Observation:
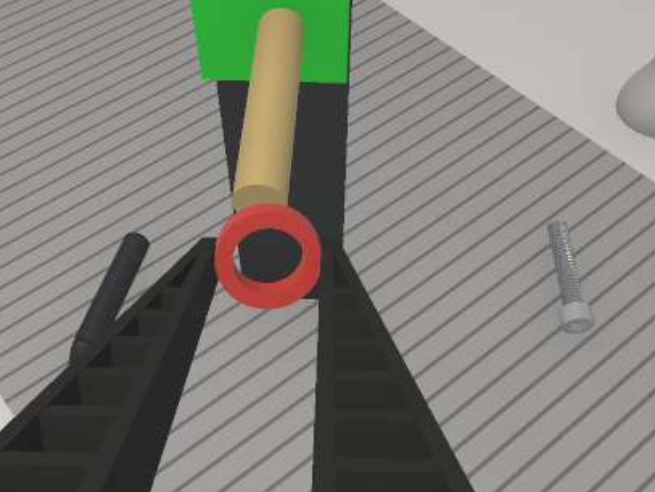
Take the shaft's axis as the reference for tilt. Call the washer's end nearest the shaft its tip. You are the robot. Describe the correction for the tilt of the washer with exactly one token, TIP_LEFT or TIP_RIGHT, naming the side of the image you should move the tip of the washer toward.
TIP_RIGHT
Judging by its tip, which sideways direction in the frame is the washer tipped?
Left
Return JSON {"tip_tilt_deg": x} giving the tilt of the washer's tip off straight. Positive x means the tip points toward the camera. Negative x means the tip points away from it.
{"tip_tilt_deg": -28}
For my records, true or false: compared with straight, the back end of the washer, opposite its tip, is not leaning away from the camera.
True
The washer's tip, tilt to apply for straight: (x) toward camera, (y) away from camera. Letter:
x
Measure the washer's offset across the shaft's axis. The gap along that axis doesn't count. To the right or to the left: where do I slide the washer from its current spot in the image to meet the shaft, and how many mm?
To the left, 2.7 mm
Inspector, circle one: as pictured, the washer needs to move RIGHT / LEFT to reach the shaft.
Left
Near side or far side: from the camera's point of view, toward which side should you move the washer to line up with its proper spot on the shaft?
Far side
